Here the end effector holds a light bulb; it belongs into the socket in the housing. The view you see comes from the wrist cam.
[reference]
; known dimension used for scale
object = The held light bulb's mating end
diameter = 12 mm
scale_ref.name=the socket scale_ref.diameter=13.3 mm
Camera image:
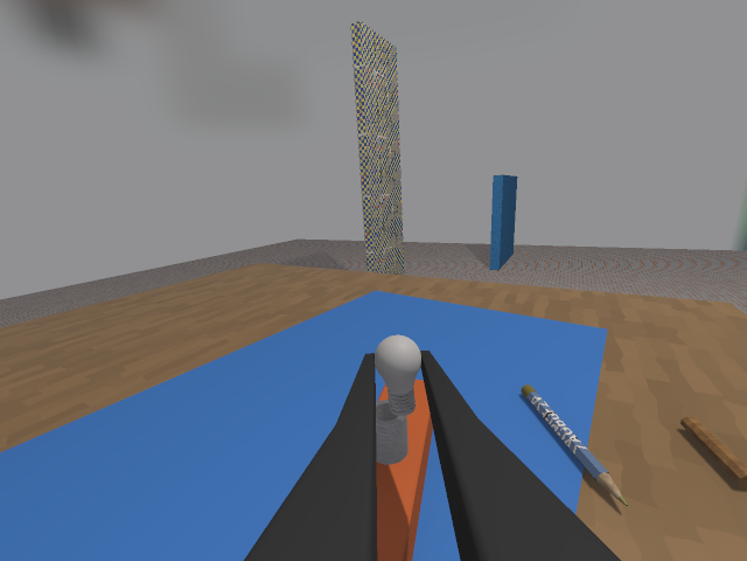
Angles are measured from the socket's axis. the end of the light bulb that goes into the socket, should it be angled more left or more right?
left

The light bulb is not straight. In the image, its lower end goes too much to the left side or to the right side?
right

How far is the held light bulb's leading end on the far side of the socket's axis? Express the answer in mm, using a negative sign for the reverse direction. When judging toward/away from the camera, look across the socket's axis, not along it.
-10.5

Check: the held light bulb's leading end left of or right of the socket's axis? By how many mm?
Right, 7.6 mm

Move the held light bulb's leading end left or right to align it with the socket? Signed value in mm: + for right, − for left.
-7.6

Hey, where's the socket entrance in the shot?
(386, 411)

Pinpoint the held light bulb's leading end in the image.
(402, 407)

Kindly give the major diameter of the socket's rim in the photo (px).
27 px

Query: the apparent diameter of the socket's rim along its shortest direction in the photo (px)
18 px

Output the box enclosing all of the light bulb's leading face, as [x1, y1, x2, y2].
[389, 399, 415, 416]

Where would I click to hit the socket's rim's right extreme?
(400, 411)

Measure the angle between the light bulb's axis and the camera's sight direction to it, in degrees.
51.9°

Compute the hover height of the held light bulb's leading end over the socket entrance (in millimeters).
9.7 mm

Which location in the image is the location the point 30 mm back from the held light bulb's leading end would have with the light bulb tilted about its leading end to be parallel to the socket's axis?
(400, 347)

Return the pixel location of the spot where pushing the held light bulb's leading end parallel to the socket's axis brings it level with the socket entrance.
(403, 426)

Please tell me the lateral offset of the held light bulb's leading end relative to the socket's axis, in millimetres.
12.9 mm
